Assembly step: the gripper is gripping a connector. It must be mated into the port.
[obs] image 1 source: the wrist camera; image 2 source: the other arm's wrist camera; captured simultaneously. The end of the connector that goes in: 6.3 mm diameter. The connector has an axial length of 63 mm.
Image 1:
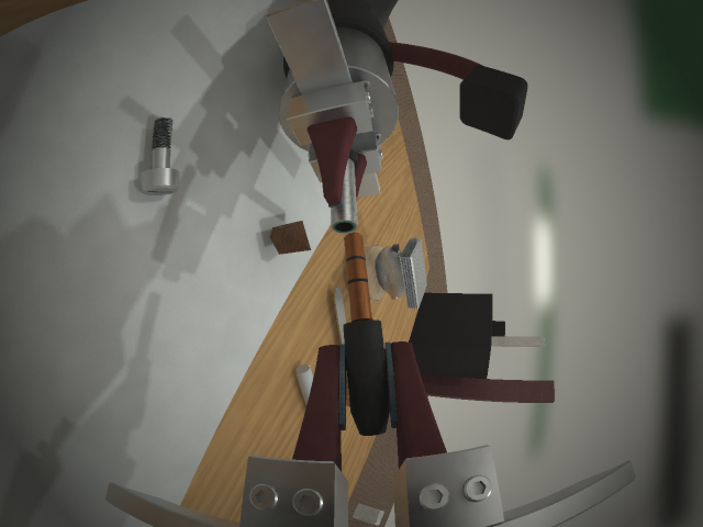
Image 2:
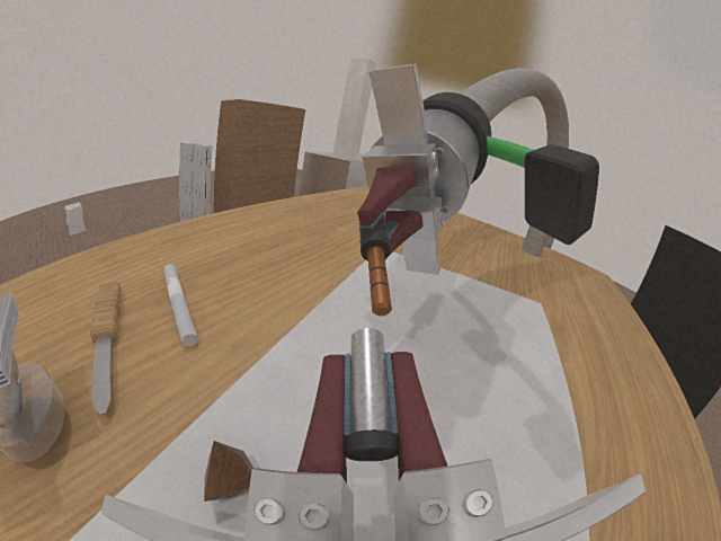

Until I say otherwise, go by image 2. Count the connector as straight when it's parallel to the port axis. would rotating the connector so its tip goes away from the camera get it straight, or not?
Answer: no
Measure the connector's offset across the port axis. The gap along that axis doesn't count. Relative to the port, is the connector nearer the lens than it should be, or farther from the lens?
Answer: Nearer
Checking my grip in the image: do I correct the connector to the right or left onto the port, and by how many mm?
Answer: Left, 5 mm
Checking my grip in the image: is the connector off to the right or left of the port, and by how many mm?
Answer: Right, 5 mm
